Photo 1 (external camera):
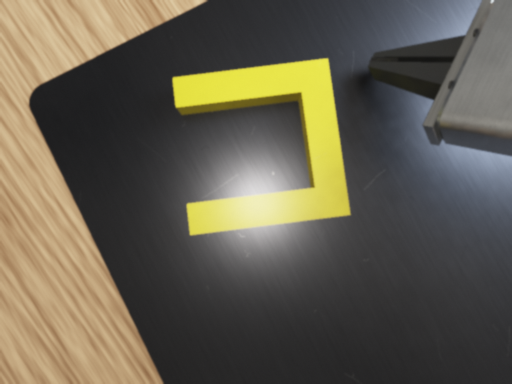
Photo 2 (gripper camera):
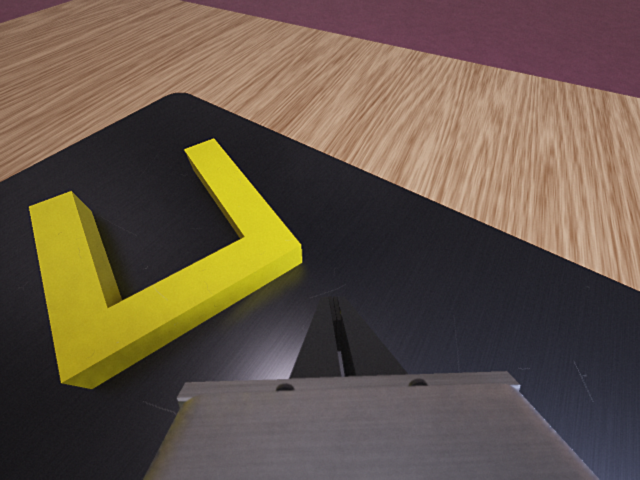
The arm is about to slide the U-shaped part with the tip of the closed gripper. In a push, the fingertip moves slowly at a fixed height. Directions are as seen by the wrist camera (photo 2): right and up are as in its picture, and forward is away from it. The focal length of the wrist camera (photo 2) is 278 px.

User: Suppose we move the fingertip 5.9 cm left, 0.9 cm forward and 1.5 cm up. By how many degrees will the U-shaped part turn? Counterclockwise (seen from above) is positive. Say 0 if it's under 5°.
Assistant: 0
